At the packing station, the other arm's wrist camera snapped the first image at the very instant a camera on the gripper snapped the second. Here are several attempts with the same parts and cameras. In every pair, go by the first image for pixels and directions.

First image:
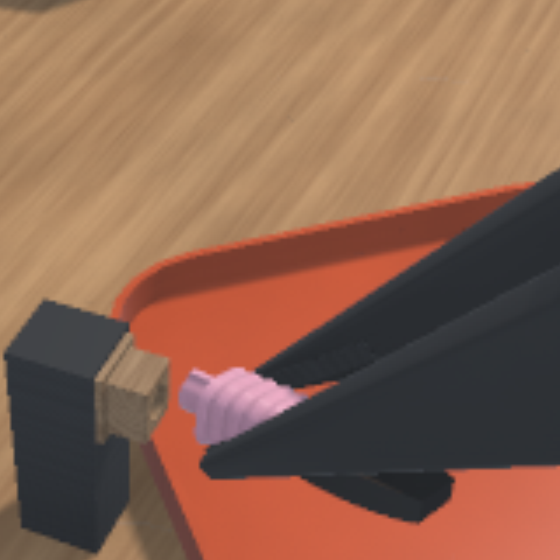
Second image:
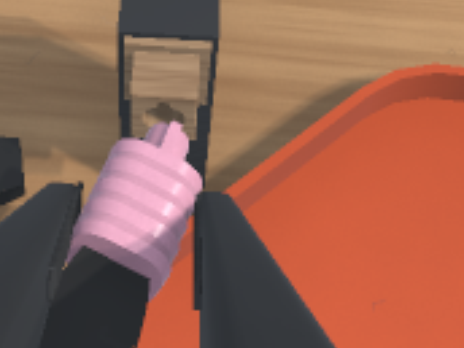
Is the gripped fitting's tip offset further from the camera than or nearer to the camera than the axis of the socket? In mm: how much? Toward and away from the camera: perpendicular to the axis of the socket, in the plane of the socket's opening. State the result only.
Nearer, 2.3 mm
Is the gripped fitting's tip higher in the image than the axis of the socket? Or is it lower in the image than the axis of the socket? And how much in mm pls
Higher, 4.0 mm
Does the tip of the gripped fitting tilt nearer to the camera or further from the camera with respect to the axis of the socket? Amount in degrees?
Further, 17°
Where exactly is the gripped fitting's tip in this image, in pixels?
[189, 391]

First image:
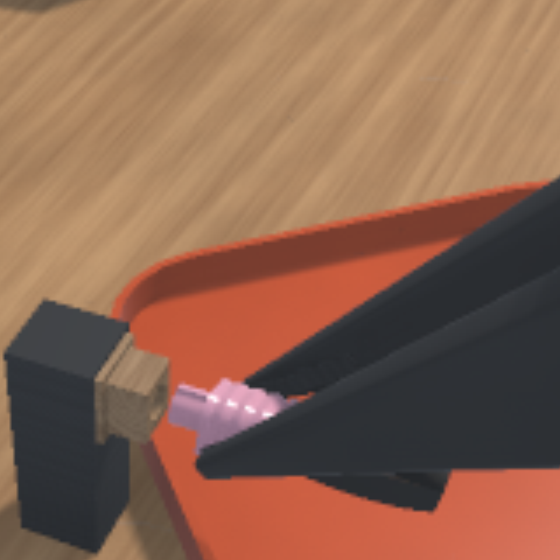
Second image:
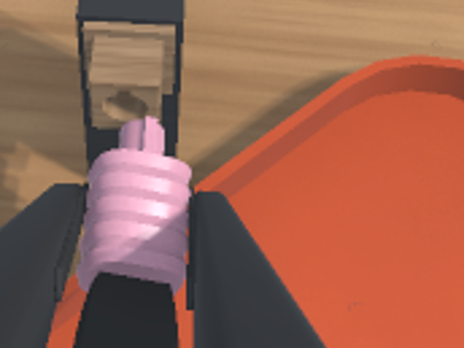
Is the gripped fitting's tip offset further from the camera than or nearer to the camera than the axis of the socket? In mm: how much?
Further, 4.6 mm
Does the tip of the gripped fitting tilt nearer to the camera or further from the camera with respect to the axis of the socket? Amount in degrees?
Nearer, 1°
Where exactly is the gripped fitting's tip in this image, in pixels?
[174, 405]
